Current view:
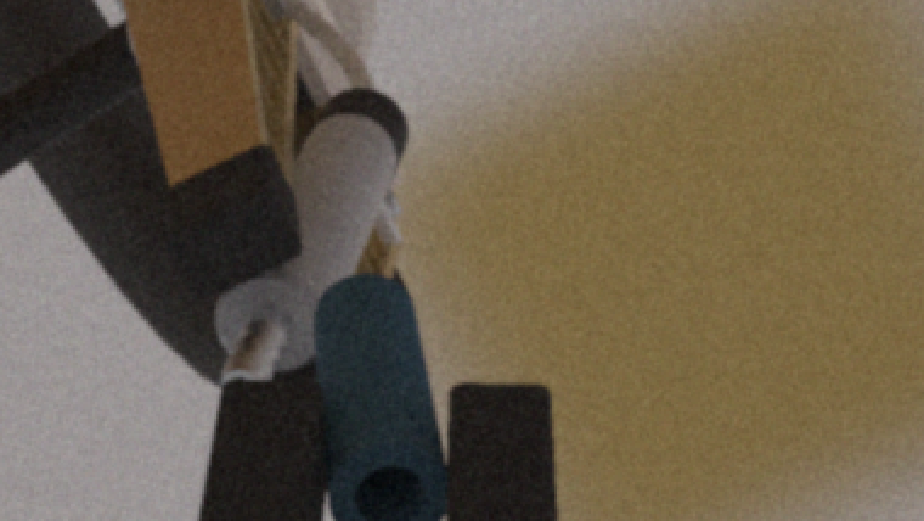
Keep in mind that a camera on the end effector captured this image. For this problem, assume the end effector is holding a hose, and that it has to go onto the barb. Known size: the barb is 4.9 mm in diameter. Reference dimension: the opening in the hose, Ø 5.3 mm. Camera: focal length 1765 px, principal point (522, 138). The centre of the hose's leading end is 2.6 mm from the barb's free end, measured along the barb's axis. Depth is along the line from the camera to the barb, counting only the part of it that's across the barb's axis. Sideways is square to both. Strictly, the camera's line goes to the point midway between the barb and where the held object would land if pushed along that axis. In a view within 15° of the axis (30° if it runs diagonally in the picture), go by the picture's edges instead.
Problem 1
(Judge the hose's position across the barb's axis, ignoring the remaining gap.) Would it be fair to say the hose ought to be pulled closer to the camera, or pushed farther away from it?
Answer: pushed

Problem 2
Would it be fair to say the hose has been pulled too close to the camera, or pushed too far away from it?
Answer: pulled

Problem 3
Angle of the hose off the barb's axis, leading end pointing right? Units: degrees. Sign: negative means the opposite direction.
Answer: -12

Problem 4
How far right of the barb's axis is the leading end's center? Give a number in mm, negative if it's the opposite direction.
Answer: 8

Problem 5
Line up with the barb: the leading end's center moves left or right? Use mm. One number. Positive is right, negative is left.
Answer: -8

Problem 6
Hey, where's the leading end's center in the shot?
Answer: (364, 318)

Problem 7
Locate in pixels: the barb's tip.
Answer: (240, 388)

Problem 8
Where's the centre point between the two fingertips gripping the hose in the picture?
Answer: (387, 434)

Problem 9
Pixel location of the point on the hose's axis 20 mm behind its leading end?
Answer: (380, 429)

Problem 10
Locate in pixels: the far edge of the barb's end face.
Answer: (233, 404)

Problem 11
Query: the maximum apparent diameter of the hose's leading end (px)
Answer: 103 px

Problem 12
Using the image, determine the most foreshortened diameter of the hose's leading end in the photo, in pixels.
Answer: 91 px

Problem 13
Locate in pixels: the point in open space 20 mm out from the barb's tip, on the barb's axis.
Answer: (186, 501)

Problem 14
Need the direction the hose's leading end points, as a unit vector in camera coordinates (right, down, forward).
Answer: [-0.15, -0.36, 0.92]

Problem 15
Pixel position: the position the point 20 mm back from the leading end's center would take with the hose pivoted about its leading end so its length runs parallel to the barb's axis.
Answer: (324, 427)

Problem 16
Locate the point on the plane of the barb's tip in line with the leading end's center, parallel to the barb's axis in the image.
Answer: (369, 305)
